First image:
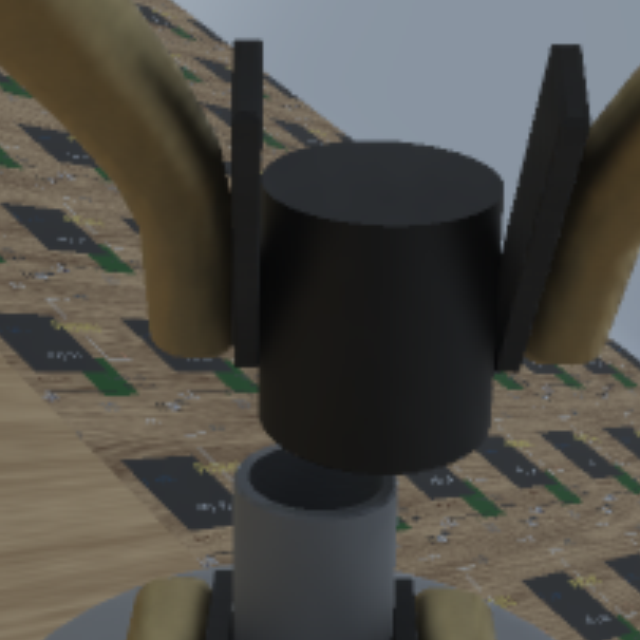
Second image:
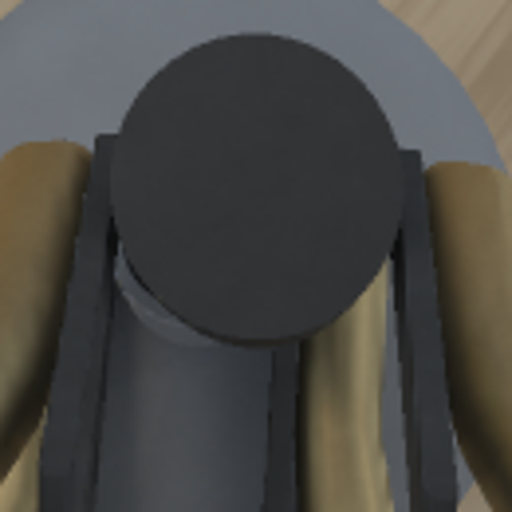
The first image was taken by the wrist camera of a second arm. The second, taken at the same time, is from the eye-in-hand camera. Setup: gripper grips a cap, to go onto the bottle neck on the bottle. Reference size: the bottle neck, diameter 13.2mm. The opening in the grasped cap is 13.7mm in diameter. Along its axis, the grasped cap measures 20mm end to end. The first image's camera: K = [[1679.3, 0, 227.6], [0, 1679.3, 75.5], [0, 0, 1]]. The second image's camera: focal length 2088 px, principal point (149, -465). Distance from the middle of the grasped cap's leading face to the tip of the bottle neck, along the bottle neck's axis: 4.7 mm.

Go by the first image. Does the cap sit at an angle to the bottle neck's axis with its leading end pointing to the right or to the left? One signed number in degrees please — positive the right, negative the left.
0.0
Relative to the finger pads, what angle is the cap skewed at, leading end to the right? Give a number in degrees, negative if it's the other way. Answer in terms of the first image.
0.1
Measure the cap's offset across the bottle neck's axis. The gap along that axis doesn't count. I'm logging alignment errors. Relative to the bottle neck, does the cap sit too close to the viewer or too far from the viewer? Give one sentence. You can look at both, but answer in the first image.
It sits too far from the viewer.
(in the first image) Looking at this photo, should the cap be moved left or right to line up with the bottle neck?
It should be moved left.
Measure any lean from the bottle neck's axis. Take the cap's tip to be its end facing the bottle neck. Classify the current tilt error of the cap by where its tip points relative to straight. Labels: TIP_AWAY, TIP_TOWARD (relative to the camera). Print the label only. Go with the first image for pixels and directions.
TIP_AWAY
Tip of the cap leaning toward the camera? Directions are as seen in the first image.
No
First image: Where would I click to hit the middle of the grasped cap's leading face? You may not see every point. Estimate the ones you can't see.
(373, 417)
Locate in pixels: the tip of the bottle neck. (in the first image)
(315, 476)
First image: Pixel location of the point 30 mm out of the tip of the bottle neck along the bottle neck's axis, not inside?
(324, 116)
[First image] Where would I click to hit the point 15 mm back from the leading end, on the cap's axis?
(379, 243)
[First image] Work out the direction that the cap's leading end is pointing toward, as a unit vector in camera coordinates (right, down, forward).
[-0.01, 0.96, 0.29]
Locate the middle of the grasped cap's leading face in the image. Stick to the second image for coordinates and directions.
(255, 210)
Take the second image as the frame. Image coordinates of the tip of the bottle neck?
(193, 232)
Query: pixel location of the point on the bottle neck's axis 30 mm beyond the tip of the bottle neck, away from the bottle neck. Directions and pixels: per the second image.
(182, 171)
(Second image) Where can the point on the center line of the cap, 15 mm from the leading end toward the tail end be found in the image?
(256, 190)
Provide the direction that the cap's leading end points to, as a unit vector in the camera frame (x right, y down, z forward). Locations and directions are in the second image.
[0.05, 0.39, 0.92]
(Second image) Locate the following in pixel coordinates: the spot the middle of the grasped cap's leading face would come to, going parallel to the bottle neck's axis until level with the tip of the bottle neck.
(255, 219)
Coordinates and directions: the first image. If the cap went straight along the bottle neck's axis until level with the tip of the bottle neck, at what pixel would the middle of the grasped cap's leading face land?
(371, 470)
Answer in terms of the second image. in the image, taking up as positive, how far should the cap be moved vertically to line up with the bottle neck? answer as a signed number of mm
-0.9 mm
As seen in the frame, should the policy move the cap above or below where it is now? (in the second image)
Below
